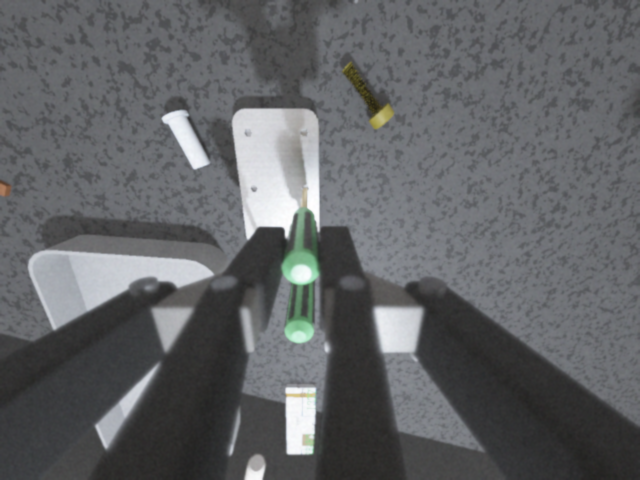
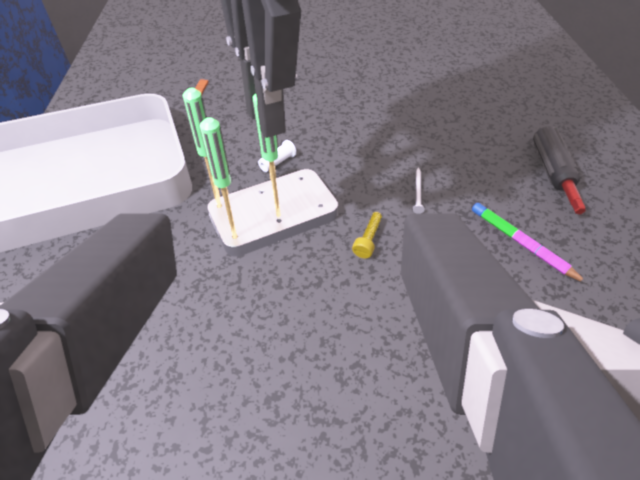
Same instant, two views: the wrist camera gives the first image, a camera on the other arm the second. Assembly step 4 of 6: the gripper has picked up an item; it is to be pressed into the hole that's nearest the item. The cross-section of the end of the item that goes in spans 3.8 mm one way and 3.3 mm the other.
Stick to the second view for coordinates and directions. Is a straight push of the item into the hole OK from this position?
Yes. It's lined up and straight, so slide it straight in.
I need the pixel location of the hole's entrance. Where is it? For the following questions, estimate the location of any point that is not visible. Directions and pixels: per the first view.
(305, 188)
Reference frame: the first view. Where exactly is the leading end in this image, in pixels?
(305, 190)
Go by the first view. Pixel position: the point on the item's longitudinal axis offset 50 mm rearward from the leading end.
(304, 213)
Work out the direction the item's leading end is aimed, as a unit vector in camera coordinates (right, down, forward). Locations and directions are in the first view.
[-0.04, -0.41, 0.91]
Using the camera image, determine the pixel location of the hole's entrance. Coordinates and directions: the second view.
(279, 220)
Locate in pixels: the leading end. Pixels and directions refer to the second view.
(278, 215)
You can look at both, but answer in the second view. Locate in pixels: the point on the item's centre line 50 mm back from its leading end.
(271, 165)
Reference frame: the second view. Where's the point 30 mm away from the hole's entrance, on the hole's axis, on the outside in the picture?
(275, 191)
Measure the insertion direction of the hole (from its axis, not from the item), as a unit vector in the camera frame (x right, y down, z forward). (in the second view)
[0.01, 0.65, 0.76]
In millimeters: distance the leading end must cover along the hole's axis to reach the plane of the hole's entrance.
5.1 mm
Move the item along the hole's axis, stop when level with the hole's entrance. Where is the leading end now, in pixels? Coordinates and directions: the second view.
(279, 220)
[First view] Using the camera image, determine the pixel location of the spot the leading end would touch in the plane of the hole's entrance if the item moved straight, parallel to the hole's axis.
(305, 188)
